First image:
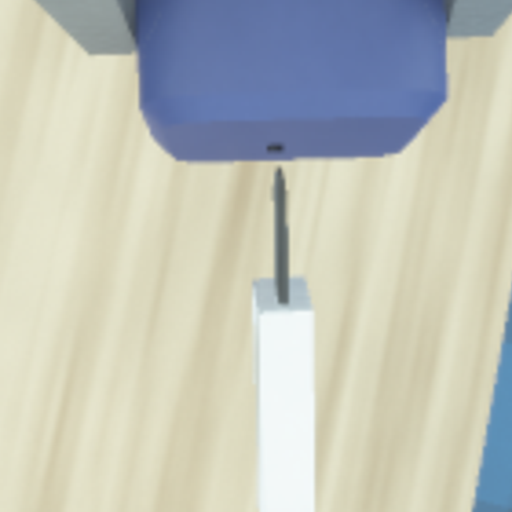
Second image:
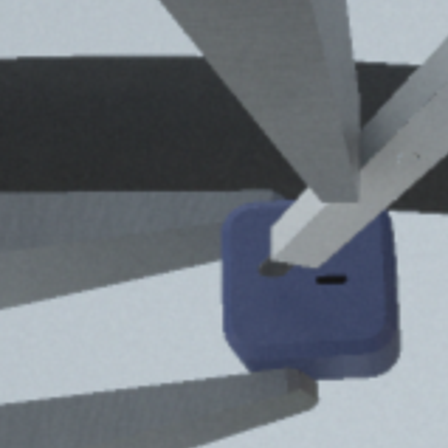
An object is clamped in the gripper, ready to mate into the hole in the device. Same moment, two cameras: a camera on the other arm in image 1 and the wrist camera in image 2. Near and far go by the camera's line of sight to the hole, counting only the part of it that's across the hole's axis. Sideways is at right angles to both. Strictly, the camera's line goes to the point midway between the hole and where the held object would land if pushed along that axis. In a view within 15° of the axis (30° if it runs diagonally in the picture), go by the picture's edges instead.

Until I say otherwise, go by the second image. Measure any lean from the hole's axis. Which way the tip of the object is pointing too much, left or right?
It points too much to the left.

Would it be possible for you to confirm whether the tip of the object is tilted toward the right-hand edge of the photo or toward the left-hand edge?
It is tilted toward the left-hand edge.

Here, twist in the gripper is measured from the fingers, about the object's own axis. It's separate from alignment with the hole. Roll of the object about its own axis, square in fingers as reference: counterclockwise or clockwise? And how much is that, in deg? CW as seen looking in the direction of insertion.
Clockwise, 1°

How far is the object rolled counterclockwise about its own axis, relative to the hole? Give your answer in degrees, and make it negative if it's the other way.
-3

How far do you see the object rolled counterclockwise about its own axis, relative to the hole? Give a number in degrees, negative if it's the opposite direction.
-3

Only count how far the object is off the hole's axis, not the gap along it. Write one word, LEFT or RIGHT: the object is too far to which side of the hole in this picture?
LEFT

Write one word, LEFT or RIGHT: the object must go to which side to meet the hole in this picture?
RIGHT

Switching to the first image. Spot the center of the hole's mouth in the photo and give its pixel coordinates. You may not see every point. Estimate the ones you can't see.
[275, 148]

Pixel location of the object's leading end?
[279, 171]

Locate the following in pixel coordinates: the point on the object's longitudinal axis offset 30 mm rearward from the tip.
[284, 464]

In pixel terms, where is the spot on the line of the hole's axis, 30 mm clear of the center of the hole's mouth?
[285, 474]

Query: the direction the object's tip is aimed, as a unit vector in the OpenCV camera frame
[-0.02, -0.86, -0.50]

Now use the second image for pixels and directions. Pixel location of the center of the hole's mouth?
[331, 279]

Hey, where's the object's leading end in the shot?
[266, 275]

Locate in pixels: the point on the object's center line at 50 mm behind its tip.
[426, 119]

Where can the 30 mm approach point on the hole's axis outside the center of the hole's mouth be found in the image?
[305, 196]

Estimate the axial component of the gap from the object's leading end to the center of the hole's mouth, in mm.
3.3 mm

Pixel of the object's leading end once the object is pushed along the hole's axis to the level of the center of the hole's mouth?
[270, 282]

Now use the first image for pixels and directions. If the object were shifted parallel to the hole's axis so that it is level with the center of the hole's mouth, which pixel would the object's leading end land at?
[278, 131]
